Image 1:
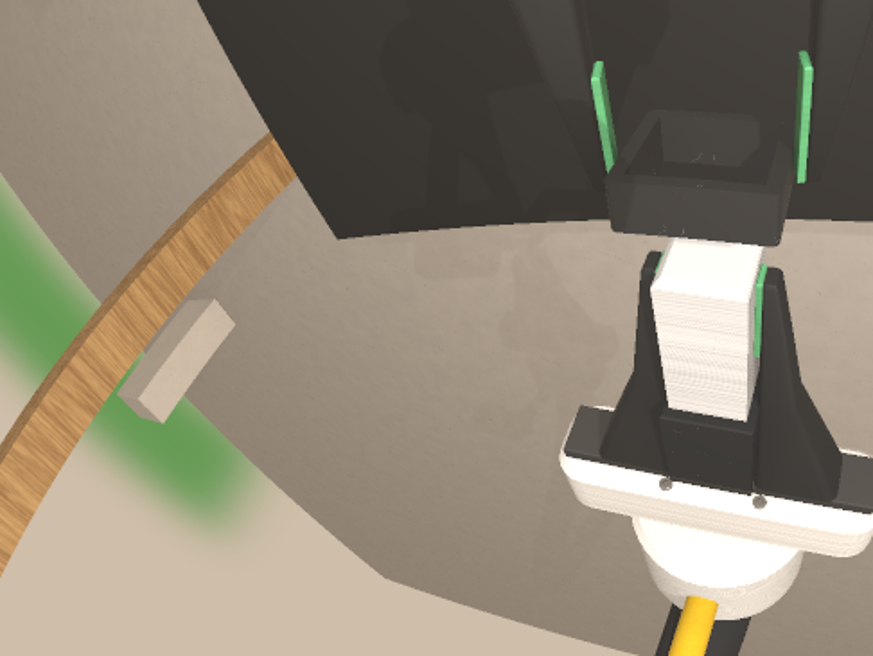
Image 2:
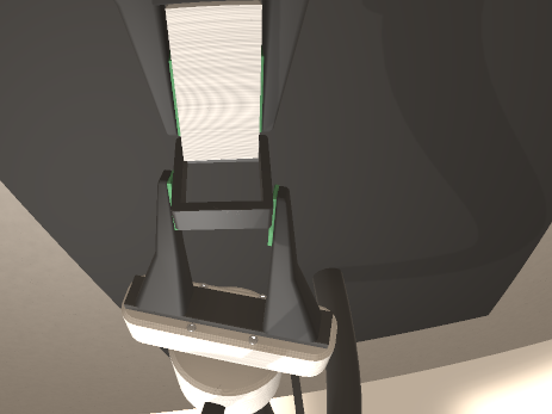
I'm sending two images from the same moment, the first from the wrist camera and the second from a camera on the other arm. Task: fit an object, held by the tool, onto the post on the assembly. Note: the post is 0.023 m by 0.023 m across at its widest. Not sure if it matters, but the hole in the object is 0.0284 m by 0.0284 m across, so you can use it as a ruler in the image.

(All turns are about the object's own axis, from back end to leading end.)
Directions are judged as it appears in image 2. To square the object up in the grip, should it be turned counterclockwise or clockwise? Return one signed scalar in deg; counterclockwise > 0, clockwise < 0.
-13

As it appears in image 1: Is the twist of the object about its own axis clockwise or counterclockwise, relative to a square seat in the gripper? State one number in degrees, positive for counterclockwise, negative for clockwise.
-13

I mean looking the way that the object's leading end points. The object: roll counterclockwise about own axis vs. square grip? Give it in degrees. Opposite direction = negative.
-13

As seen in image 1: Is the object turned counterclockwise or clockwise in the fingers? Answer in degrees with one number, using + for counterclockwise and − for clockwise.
-13
